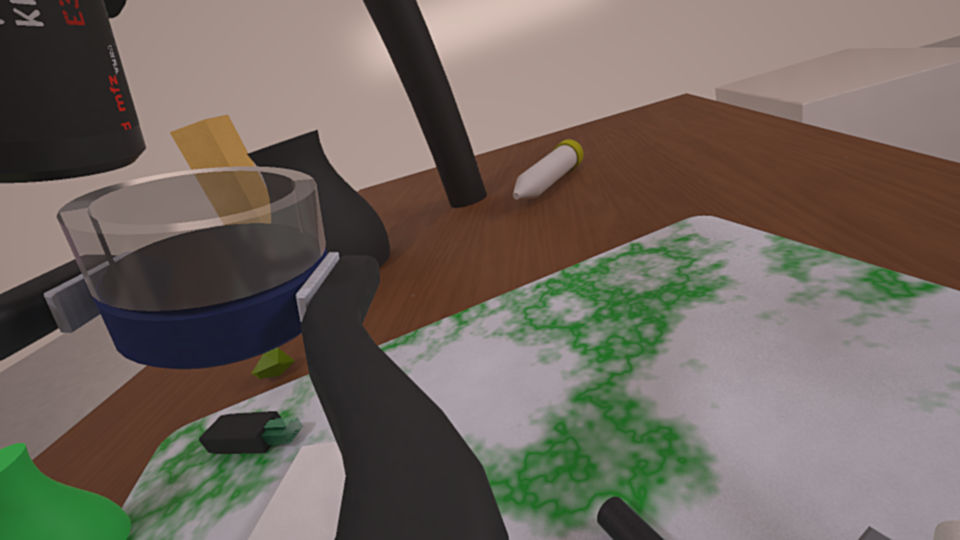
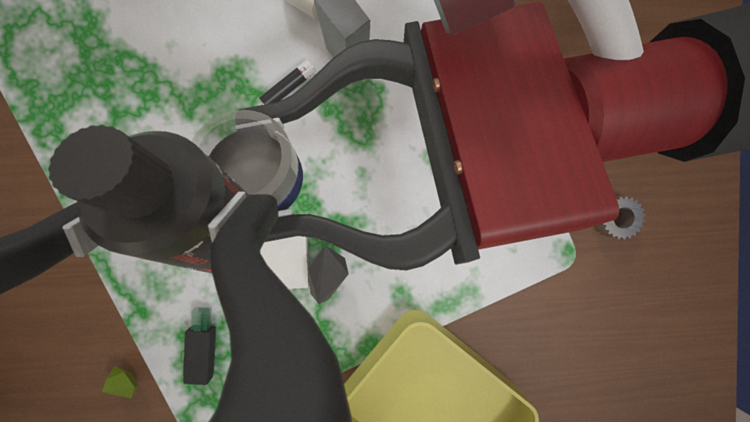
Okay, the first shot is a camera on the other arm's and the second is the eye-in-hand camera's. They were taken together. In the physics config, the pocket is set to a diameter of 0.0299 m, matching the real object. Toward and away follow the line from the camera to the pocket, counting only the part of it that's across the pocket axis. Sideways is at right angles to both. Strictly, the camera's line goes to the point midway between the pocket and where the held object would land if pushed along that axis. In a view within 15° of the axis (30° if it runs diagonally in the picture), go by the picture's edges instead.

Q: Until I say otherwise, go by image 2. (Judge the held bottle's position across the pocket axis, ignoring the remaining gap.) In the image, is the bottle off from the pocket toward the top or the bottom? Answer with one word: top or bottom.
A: bottom
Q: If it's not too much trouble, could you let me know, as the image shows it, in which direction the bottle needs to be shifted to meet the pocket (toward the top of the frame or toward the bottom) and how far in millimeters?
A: Toward the top of the frame, 27 mm
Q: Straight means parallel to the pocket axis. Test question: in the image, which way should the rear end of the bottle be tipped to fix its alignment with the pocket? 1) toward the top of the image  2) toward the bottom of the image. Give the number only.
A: 2
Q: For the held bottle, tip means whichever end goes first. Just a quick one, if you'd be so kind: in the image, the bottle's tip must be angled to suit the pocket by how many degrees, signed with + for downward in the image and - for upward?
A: -2°
